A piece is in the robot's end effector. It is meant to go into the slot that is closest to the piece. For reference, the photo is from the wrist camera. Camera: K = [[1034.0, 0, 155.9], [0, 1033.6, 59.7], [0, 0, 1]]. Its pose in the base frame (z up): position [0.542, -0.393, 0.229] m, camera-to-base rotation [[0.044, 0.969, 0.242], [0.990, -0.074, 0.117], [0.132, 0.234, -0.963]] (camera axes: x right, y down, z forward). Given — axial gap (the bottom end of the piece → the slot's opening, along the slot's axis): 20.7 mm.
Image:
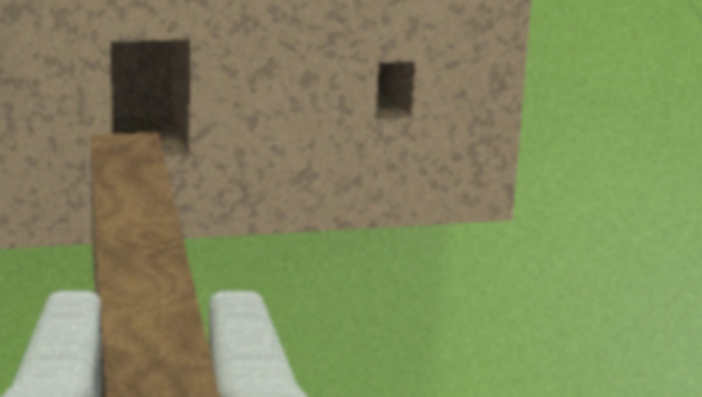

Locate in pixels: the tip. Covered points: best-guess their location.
[124, 185]

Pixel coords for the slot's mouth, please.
[150, 99]

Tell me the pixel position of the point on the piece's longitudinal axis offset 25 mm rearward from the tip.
[132, 249]

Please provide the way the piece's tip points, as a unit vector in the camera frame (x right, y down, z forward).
[-0.08, -0.29, 0.95]

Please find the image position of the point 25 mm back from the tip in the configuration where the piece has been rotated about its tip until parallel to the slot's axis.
[140, 240]

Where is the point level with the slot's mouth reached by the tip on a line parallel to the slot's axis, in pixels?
[113, 148]

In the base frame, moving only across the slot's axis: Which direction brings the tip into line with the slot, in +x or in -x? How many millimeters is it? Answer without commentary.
9.6 mm -x

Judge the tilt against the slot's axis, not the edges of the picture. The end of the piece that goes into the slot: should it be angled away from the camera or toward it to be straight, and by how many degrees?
Away from the camera, 2°

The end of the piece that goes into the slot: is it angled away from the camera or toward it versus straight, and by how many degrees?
Toward the camera, 2°

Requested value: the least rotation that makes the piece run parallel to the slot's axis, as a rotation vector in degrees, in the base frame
[-3, -3, 0]

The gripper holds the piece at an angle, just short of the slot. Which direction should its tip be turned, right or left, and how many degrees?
Left, 4 degrees

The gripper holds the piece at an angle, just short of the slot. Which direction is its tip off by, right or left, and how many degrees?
Right, 4 degrees

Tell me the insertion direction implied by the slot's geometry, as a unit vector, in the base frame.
[0.00, 0.00, -1.00]

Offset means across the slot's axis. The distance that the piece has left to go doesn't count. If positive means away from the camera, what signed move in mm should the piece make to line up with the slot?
-6.9 mm

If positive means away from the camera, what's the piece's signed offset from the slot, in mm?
+6.9 mm
